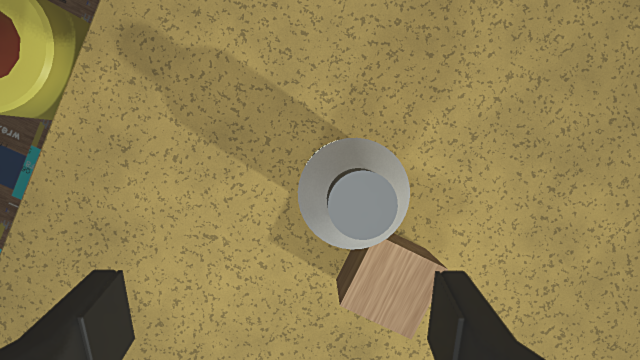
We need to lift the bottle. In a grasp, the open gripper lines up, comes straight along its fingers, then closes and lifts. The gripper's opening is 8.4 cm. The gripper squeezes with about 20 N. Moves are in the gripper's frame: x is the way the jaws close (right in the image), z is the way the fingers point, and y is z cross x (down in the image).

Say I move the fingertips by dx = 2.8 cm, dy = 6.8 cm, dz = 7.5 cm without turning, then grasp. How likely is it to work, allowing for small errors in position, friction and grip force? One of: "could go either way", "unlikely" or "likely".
unlikely
